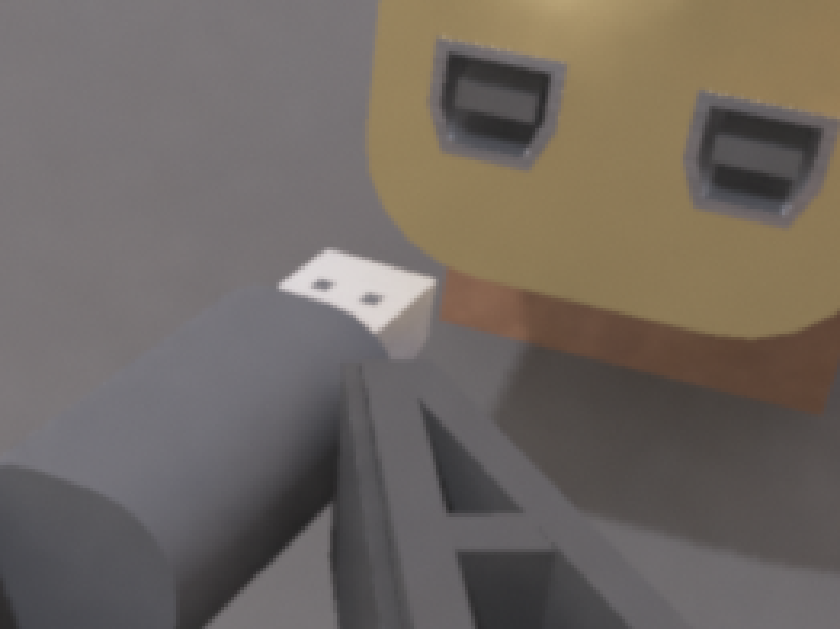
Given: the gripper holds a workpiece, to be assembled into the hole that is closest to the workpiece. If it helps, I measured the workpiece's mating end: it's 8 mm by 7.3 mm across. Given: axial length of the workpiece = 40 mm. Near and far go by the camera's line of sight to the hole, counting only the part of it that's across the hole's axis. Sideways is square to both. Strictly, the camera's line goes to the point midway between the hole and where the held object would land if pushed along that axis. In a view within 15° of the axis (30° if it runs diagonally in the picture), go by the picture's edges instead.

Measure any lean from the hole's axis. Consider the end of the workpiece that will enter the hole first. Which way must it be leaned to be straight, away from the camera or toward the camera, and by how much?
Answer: Toward the camera, 6°
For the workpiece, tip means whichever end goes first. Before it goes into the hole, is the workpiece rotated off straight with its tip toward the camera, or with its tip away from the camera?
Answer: It's rotated with its tip away from the camera.
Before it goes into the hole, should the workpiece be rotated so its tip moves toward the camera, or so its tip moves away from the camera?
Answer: It should be rotated so its tip moves toward the camera.
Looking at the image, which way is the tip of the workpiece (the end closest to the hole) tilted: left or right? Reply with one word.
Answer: right
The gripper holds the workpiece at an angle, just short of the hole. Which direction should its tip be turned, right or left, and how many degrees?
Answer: Left, 10 degrees
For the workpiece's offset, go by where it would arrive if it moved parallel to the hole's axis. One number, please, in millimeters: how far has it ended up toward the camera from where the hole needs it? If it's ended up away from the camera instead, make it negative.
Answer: -2.4 mm
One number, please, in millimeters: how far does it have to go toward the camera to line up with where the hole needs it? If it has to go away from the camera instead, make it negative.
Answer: +2.4 mm
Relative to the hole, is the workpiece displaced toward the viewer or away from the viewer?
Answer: Away from the viewer
